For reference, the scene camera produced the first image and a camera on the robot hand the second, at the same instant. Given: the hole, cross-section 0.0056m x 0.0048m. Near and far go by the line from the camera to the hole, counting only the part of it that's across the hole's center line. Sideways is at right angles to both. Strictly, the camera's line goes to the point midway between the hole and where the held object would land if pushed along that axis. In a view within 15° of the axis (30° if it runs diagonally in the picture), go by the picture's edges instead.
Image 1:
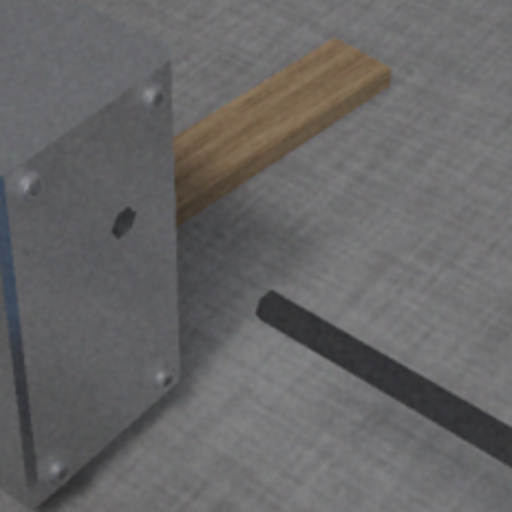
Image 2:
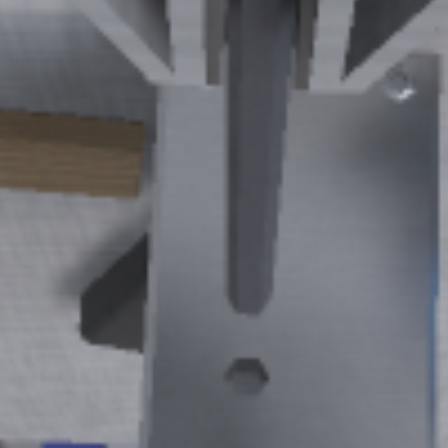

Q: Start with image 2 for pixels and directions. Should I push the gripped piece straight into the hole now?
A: Yes. It's lined up and straight, so slide it straight in.
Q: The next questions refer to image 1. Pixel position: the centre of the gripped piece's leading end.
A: [264, 304]
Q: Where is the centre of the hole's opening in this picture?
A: [124, 222]
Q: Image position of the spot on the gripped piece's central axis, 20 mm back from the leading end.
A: [384, 373]
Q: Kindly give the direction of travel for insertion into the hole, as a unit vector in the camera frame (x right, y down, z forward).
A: [-0.75, -0.38, 0.55]
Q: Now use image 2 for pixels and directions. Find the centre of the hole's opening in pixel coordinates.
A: [246, 376]
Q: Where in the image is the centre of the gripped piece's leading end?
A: [248, 296]
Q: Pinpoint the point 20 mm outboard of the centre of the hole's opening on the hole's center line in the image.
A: [248, 319]
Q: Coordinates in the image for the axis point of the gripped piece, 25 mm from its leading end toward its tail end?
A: [252, 193]
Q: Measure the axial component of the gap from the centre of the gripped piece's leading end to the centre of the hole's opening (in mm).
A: 26 mm
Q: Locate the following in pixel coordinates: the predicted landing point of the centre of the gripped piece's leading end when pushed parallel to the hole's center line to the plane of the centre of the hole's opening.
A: [245, 374]
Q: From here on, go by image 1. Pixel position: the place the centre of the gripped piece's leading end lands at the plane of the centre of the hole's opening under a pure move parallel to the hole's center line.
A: [124, 222]
